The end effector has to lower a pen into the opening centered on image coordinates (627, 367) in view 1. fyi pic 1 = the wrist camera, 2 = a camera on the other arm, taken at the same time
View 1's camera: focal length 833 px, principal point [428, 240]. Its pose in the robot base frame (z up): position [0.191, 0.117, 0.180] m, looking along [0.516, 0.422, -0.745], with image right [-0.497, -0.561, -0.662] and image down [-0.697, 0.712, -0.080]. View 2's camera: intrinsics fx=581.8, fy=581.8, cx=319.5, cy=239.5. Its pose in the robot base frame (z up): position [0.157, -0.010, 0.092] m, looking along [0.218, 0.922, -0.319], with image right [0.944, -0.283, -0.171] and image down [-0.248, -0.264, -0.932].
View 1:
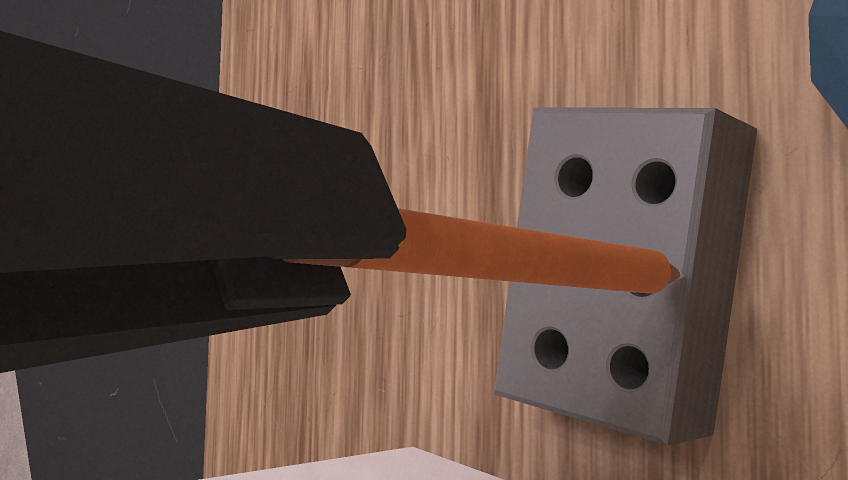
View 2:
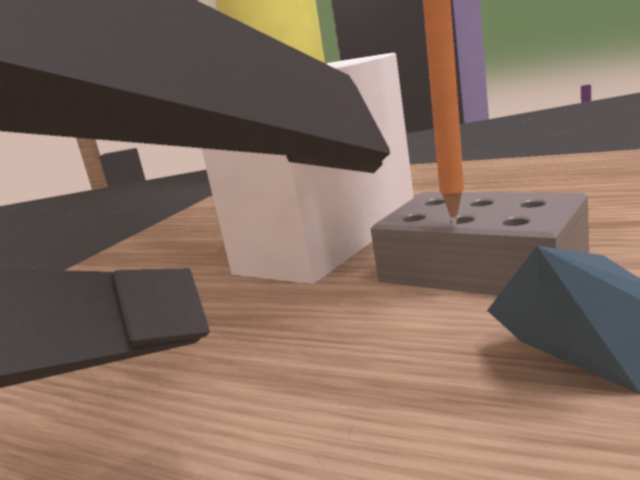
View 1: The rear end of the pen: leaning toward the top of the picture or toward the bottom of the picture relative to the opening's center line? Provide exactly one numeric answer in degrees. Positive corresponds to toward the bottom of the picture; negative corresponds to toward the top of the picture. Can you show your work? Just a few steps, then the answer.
Leading end at [681, 275]
50 mm back along its center line: [526, 256]
If it were straight, that would be at [537, 259]
The difference has a component of 3.8 px toward the top of the picture
At about 6.56 px/mm, that's 3.8 / 6.56 = 0.6 mm
Its rear end leans asin(0.6 / 50) = 1° that way, so its leading end points toward the bottom of the picture
Final answer: -1
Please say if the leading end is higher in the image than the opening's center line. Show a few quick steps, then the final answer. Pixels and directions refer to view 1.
Leading end at [681, 275], opening at [627, 367]
Gap along the axis ≈ 1.2 mm
Pushed straight in, it lands at [684, 275]
Its miss has a component of 92.8 px toward the top of the picture
Scale that way ≈ 5.0 px/mm
Offset = 92.8 / 5.0 = 18.6 mm
Final answer: yes
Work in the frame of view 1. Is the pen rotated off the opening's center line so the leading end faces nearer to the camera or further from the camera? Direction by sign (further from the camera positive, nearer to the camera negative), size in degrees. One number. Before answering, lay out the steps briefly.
If it were straight, the pen would be seen about 25° from end-on
It's seen about 27° from end-on
Its rear end leans 27 - 25 = 2° further from the camera, so its leading end points nearer to the camera
Final answer: -2
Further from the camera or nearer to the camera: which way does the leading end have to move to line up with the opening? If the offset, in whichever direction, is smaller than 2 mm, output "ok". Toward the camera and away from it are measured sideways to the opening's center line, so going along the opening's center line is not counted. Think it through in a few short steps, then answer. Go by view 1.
View 1: leading end at [681, 275], opening at [627, 367]
View 2: leading end at [454, 225], opening at [413, 217]
Let g be the gap along the axis, d the offset away from view 1's camera, and s the offset downward in view 1
s ≈ -18.5 mm
In view 1 it looks -12.2 mm out along the axis: 0.47 g + 0.88 d + 0.1 s = -12.2
In view 2 it looks -4.4 mm out along the axis: 0.95 g + 0.29 d + 0.1 s = -4.4
Solving: g = 1.1 mm, d = -12.3 mm
Final answer: further
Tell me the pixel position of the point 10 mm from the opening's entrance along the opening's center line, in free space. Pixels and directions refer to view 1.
[602, 369]
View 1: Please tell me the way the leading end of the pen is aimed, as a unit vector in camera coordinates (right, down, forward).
[0.69, 0.09, 0.72]
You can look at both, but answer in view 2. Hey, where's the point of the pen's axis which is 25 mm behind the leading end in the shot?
[448, 153]
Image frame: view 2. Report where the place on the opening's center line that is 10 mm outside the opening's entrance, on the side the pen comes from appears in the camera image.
[410, 192]
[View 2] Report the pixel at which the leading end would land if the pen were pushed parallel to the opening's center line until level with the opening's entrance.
[454, 228]
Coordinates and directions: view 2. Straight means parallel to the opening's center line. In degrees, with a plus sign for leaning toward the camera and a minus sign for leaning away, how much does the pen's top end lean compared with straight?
-2°
